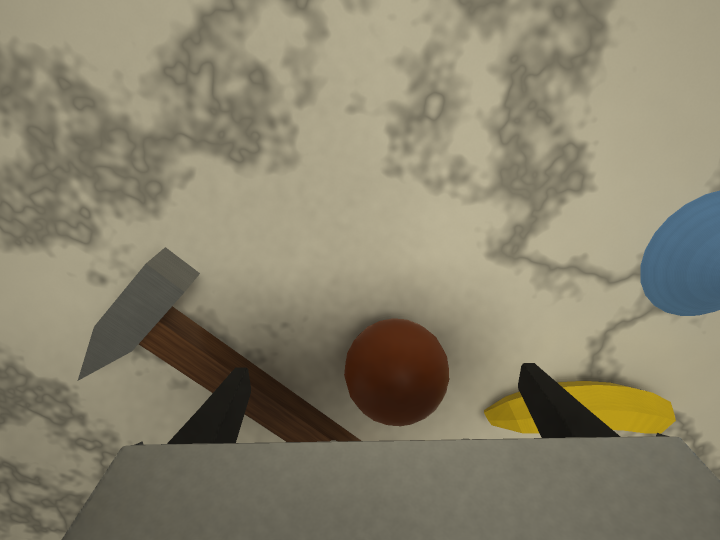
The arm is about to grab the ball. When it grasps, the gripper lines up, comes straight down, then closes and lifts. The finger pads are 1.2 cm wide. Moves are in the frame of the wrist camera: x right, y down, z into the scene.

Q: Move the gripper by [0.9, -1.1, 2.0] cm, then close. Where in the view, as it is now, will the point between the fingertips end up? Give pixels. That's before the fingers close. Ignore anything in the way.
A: [401, 342]

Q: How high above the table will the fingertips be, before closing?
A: 3.2 cm

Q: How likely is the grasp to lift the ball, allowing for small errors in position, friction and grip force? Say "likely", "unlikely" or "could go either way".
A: could go either way

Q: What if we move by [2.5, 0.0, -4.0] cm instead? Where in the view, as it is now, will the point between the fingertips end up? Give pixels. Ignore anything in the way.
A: [474, 411]
